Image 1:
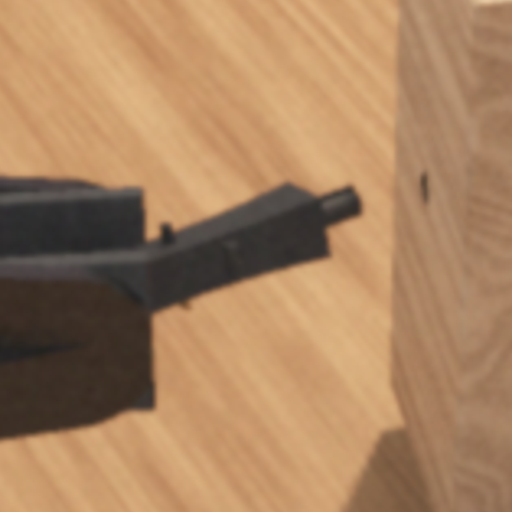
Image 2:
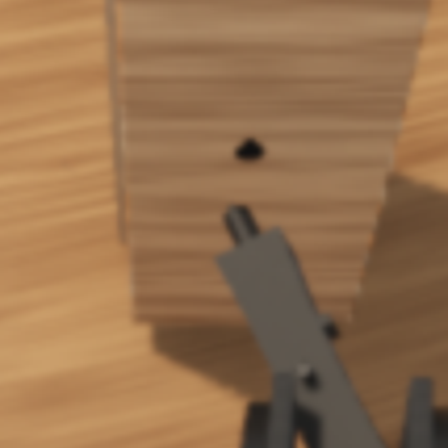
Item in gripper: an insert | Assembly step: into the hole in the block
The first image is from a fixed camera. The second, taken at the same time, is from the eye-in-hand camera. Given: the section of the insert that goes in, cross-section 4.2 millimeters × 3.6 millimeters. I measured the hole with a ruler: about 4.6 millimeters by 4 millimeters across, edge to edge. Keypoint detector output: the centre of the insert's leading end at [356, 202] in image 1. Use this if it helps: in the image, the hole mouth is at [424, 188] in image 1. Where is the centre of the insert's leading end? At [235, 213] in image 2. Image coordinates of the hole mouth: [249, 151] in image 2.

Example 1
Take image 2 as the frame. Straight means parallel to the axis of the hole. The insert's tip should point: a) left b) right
b
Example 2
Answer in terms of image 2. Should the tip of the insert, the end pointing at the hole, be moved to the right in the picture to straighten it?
Yes
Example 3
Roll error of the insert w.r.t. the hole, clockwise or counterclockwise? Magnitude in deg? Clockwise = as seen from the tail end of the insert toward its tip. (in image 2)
Unclear from this view: somewhere between 11.0° counterclockwise and 40.0° counterclockwise. A closer look or another angle would help.
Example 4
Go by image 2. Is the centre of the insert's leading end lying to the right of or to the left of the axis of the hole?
Left
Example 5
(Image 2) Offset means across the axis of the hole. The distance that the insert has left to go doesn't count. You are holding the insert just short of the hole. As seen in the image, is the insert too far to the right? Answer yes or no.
No
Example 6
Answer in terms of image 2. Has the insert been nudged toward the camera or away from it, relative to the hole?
Away from it
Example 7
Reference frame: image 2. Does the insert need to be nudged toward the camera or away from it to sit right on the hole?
Toward it
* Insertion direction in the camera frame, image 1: [0.99, -0.14, 0.05]
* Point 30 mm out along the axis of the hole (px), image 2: [265, 365]
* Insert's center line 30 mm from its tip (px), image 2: [333, 422]
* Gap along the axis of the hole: 7.9 mm
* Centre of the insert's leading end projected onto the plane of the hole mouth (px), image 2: [233, 162]
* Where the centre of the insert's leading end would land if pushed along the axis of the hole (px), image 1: [420, 193]
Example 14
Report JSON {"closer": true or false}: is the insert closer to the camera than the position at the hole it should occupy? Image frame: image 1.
{"closer": false}
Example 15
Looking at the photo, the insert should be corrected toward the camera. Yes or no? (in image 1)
Yes
